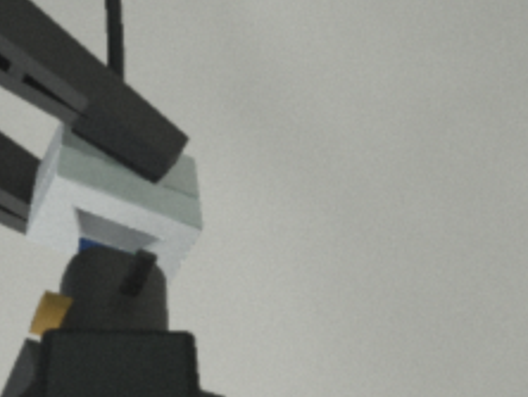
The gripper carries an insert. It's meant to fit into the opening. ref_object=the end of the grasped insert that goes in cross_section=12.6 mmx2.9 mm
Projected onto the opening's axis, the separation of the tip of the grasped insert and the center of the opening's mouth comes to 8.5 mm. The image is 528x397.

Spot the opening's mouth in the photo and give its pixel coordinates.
(113, 234)
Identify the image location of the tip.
(114, 255)
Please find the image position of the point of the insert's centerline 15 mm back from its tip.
(112, 320)
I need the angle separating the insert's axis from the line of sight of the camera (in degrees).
37 deg
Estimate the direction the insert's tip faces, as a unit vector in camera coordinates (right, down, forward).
[0.00, -0.48, 0.88]
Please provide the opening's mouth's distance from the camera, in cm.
14.4 cm
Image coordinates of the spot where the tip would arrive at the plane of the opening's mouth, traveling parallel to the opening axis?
(115, 223)
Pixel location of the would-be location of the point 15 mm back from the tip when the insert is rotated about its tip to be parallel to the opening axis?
(112, 320)
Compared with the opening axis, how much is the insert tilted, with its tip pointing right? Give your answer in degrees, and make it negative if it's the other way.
0
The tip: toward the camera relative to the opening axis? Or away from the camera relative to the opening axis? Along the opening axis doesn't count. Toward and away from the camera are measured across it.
Toward
